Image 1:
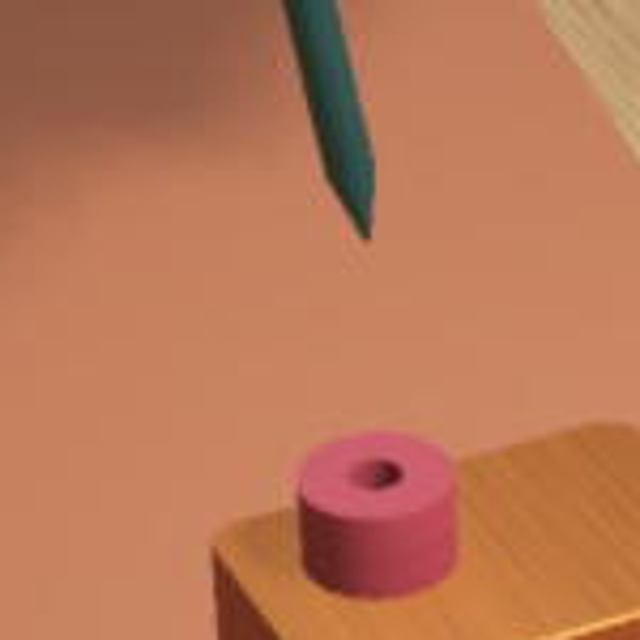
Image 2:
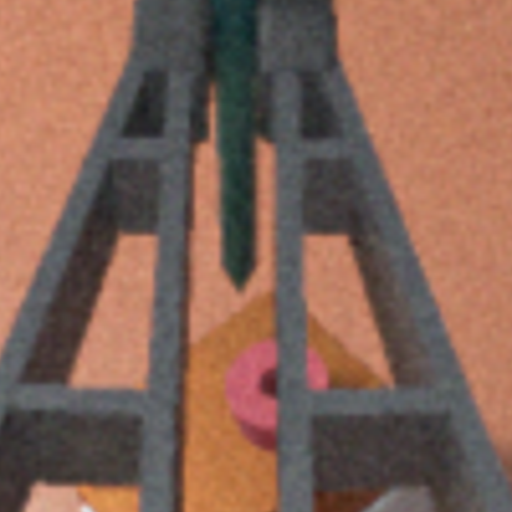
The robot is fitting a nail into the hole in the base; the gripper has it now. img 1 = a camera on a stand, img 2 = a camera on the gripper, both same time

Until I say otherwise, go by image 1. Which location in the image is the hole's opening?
[375, 474]
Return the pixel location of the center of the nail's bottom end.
[367, 240]
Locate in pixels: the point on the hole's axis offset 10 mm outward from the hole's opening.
[371, 400]
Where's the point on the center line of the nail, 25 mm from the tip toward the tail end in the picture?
[318, 40]
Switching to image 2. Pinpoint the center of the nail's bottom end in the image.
[240, 291]
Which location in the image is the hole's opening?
[275, 382]
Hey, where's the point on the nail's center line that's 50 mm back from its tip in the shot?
[236, 81]
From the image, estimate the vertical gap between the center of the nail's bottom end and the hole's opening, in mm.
31.1 mm
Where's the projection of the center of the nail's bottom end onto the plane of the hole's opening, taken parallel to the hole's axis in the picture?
[272, 382]
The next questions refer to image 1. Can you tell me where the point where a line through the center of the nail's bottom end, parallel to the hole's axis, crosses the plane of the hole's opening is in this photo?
[380, 475]
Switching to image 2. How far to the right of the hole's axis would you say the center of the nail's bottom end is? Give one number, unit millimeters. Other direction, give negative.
-0.5
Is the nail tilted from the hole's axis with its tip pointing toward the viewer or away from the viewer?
away
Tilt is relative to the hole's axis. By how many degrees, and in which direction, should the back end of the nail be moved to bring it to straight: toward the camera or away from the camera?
3°, away from the camera
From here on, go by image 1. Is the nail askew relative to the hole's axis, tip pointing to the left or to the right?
right
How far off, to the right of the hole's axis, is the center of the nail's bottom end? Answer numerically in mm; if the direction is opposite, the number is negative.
0.5
